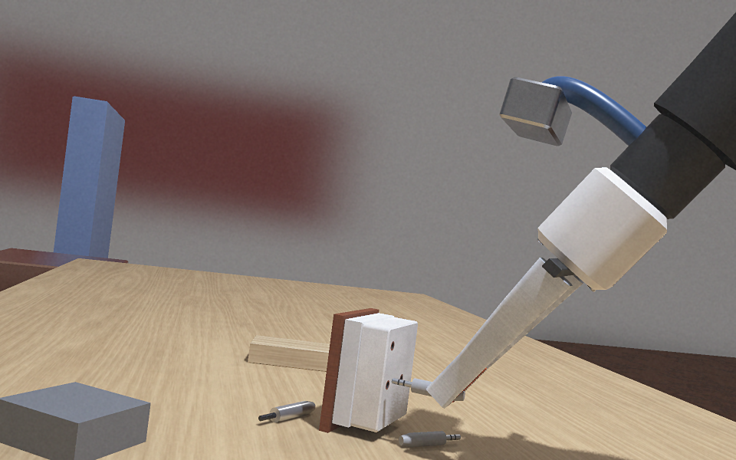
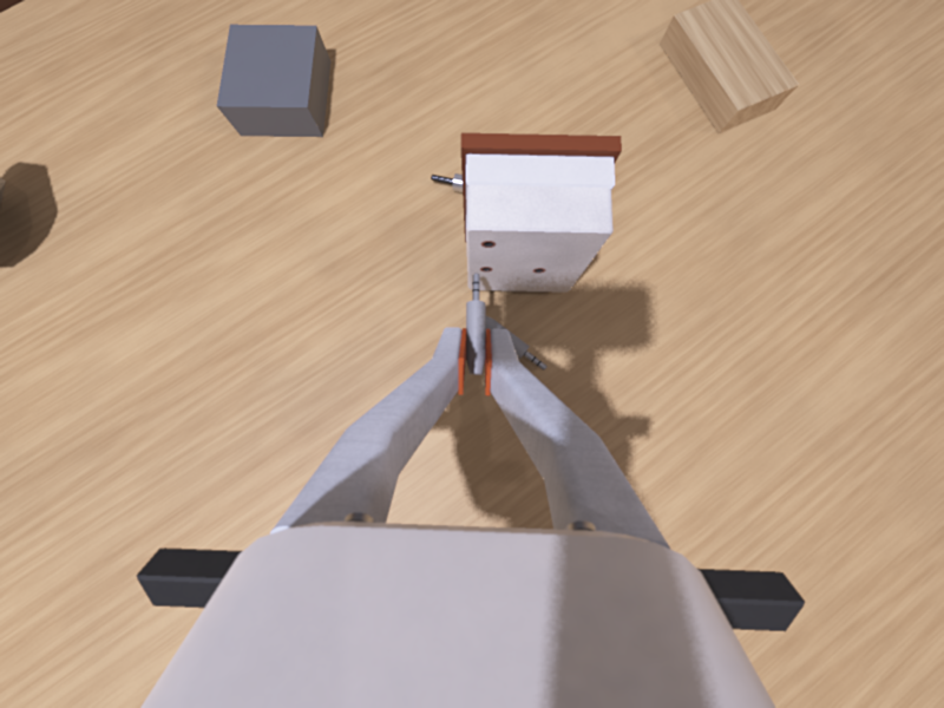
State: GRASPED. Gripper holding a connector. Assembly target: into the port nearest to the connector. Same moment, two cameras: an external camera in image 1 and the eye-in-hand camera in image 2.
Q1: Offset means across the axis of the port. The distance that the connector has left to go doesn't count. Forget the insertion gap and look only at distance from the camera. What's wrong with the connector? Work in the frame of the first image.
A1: Too close to the camera.
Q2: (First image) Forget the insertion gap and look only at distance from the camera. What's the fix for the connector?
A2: Move it away from the camera.
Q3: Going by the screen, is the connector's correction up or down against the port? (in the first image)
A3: The correction is down on the screen.
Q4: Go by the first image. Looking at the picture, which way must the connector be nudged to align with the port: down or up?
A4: Down
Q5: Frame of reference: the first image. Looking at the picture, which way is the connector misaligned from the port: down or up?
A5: Up
